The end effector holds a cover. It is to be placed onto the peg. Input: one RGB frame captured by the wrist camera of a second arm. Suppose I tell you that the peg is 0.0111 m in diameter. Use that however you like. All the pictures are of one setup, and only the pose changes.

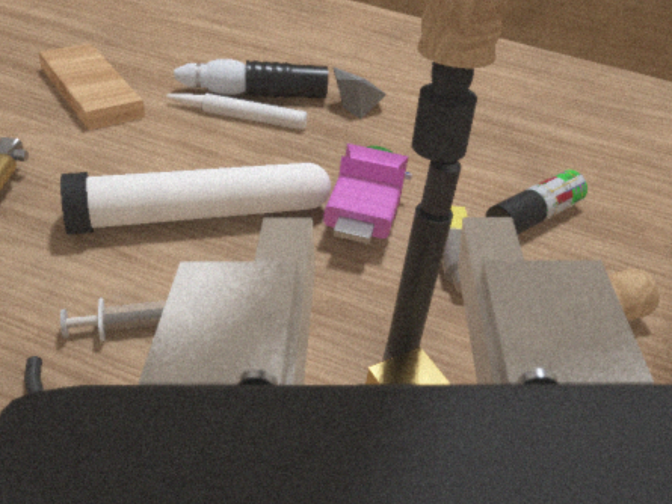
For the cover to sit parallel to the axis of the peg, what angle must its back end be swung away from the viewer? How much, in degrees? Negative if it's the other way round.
-2

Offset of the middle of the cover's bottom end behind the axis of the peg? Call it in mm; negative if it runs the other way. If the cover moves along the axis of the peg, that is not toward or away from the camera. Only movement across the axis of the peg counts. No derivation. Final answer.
+0.6
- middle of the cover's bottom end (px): (438, 148)
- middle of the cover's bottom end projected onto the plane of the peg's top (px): (436, 156)

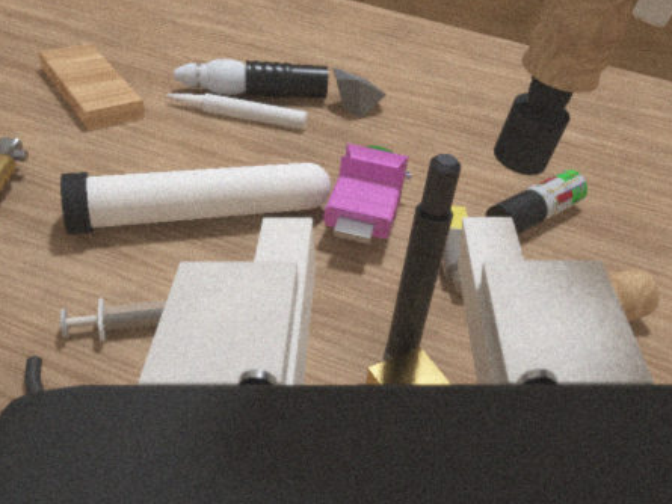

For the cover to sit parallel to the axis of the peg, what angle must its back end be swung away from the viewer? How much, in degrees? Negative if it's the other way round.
+2
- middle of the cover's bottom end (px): (519, 158)
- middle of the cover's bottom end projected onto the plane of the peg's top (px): (517, 166)

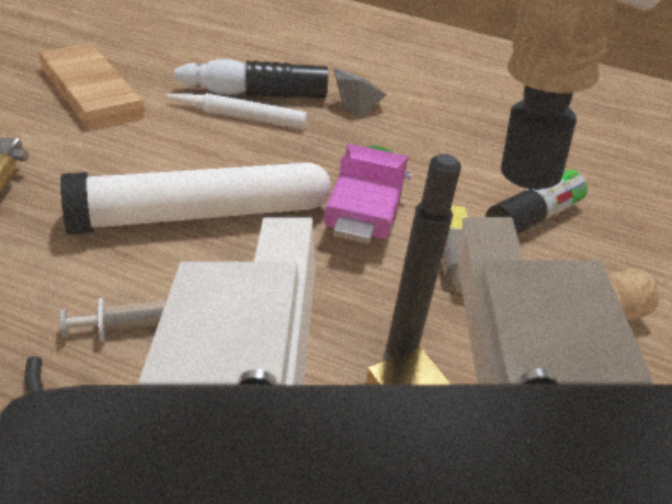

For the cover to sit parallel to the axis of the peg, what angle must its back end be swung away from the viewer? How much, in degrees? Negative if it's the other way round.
+4

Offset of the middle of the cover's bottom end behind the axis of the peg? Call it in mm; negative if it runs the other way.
-15.7
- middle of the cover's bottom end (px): (531, 171)
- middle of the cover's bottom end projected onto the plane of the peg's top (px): (520, 204)

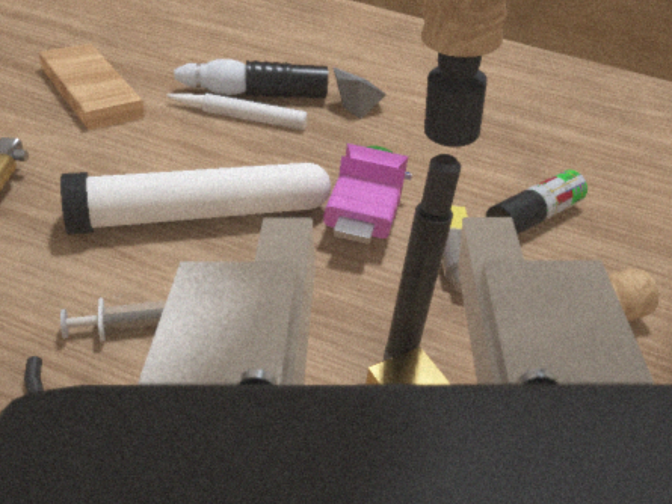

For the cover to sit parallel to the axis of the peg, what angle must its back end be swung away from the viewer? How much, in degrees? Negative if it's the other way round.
+6

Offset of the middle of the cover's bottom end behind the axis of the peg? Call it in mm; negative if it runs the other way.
+2.3
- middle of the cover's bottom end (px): (451, 131)
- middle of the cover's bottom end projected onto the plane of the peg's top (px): (446, 155)

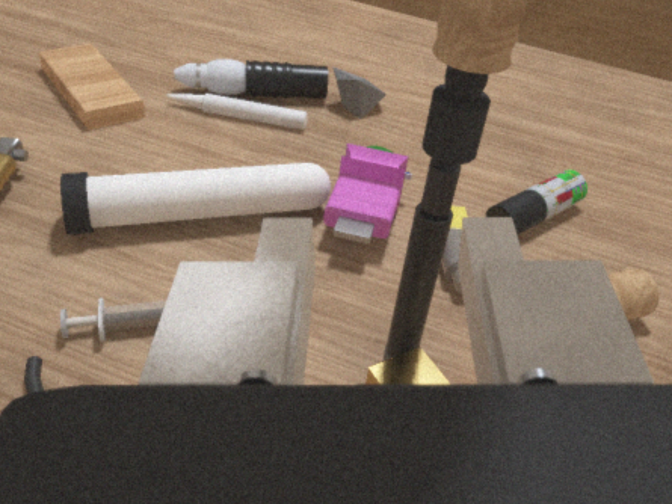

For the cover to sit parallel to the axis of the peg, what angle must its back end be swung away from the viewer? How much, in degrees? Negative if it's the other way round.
0

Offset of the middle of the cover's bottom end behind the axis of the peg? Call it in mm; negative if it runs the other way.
0.0
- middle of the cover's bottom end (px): (449, 149)
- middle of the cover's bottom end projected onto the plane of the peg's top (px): (446, 159)

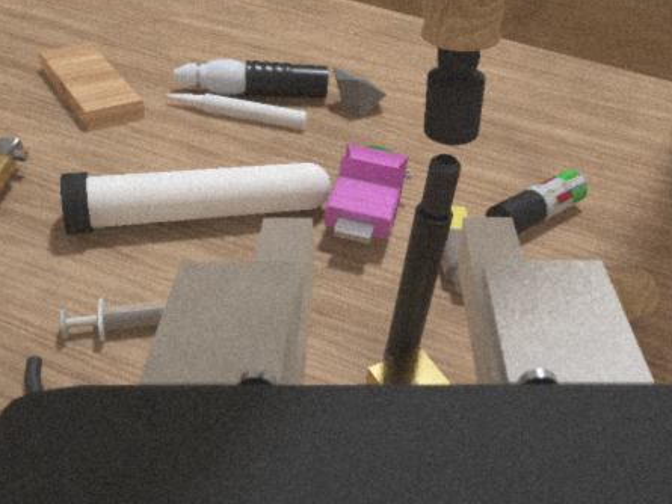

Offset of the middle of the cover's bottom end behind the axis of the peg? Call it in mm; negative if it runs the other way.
+4.9
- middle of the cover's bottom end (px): (450, 131)
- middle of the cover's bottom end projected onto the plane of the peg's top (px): (446, 151)

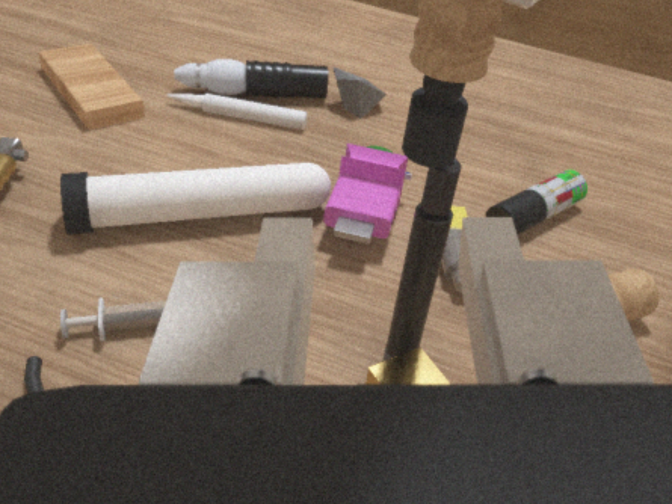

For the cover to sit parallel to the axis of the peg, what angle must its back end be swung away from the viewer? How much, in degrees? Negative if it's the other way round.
+4

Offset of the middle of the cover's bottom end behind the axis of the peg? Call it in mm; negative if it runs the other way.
+1.2
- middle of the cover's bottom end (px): (428, 151)
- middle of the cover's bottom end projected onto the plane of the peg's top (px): (428, 153)

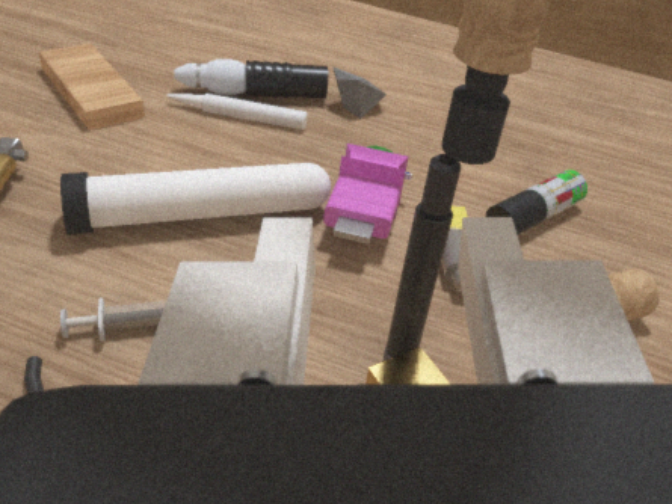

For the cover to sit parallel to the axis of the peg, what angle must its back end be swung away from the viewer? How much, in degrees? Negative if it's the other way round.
0

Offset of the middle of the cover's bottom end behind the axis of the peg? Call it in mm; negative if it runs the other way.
+4.0
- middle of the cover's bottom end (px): (468, 149)
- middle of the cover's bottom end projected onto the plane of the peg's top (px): (466, 157)
